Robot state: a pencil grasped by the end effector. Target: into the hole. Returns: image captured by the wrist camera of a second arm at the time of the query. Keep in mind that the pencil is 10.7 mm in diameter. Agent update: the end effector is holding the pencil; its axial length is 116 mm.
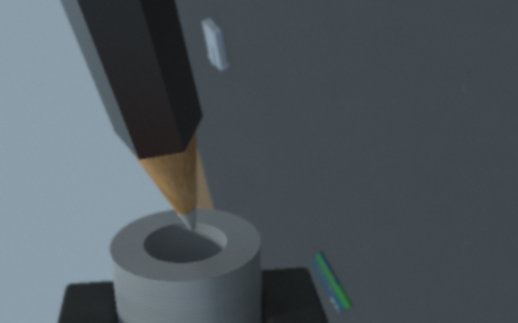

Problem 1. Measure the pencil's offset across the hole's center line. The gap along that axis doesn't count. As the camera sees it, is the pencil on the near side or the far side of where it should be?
the near side
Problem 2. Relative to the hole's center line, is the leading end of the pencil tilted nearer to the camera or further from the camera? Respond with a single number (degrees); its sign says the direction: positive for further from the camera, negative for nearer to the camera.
31.8
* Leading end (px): (192, 227)
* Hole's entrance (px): (185, 241)
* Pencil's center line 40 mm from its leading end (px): (128, 31)
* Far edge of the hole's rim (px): (183, 222)
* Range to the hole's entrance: 11.6 cm
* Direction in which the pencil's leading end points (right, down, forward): [0.15, 0.45, 0.88]
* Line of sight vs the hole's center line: 61.3°
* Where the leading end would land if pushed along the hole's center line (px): (193, 244)
